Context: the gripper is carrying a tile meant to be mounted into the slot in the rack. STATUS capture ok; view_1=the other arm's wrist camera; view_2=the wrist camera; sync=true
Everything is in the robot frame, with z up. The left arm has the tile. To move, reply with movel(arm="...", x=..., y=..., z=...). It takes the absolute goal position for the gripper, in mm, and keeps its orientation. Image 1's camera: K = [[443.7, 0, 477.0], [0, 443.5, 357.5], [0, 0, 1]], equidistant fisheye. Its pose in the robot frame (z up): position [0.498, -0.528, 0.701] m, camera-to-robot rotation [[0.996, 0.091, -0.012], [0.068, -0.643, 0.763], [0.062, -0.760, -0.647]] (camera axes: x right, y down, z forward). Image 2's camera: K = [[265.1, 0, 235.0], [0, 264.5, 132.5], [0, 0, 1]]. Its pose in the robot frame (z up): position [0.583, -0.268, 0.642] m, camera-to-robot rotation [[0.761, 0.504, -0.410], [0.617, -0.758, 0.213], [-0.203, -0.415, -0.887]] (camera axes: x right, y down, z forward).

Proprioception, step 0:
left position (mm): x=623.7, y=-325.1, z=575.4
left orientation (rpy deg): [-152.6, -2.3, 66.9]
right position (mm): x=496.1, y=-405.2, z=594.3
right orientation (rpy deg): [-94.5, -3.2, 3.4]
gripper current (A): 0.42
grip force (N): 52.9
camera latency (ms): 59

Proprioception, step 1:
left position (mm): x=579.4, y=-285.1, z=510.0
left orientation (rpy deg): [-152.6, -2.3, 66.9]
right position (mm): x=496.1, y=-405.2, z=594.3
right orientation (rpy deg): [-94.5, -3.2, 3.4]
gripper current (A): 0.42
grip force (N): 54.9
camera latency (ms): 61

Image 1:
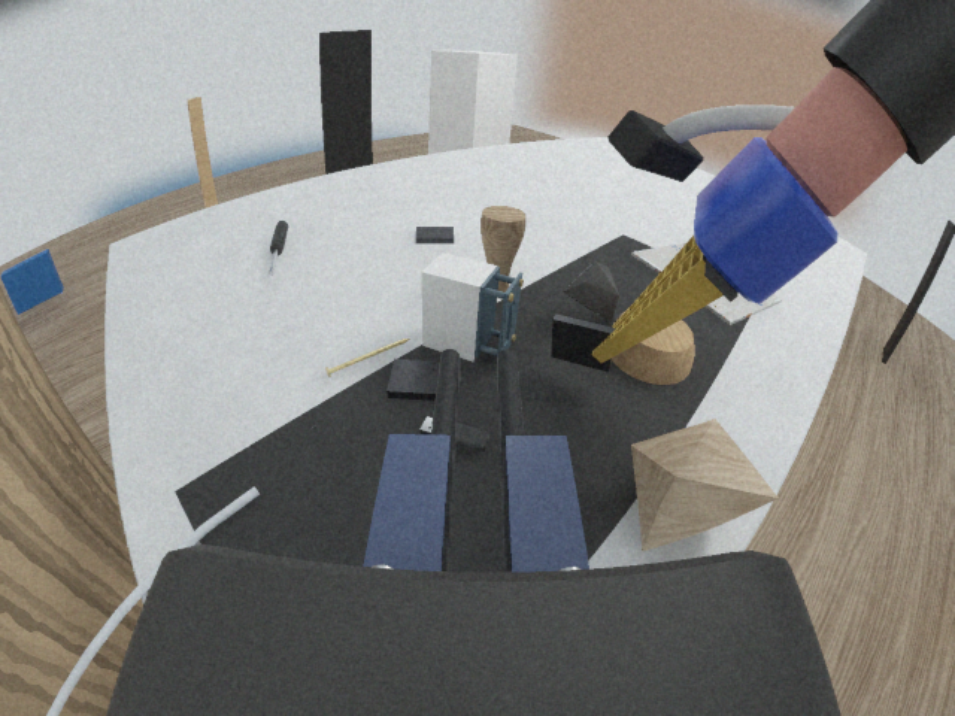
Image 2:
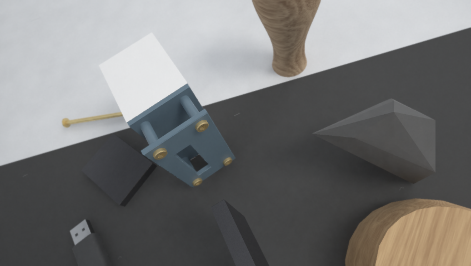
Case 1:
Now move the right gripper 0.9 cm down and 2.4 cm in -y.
movel(arm="right", x=496.1, y=-429.2, z=585.3)
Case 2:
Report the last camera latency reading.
61 ms
